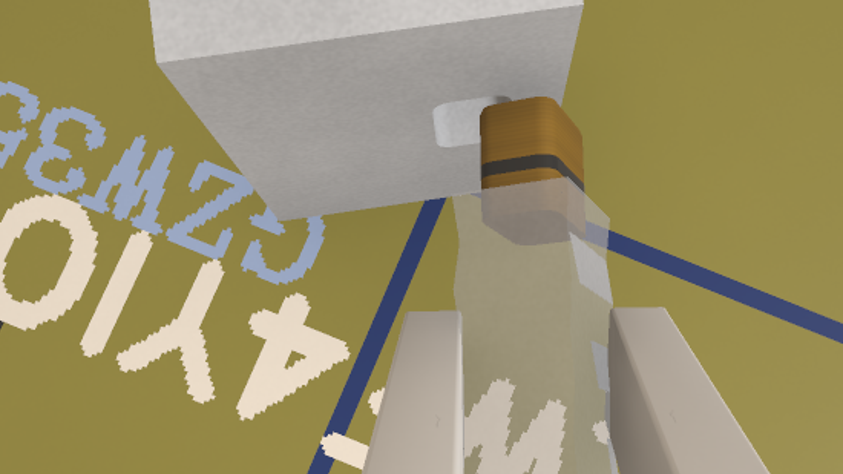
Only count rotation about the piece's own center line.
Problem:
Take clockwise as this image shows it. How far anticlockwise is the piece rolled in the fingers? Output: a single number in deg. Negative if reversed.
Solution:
23
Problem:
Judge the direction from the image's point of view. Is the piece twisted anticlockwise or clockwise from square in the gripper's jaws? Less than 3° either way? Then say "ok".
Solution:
anticlockwise
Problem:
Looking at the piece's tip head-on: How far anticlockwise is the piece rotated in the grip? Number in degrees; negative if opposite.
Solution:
-23
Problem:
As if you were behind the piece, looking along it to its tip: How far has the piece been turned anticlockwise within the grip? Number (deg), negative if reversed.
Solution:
23
